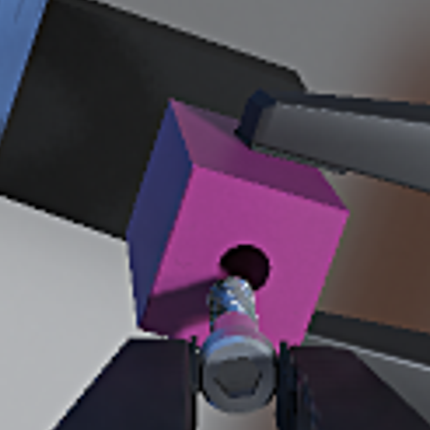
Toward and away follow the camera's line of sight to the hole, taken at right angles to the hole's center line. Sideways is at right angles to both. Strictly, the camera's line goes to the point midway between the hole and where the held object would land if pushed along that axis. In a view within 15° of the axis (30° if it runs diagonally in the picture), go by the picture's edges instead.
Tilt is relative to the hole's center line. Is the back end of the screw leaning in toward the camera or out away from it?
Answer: toward
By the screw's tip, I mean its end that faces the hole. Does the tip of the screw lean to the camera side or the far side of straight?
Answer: It leans to the far side, by 4°.
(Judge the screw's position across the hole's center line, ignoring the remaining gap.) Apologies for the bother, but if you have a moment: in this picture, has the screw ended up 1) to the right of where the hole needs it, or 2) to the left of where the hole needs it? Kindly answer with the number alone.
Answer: 2
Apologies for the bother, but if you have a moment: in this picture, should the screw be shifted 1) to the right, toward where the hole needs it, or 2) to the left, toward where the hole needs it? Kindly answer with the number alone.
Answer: 1
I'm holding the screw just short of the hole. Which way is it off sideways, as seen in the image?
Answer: Left.
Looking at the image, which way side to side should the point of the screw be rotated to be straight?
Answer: Left
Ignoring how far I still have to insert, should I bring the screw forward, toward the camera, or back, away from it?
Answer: I should bring it forward.
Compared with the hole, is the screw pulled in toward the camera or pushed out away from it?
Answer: Pushed out
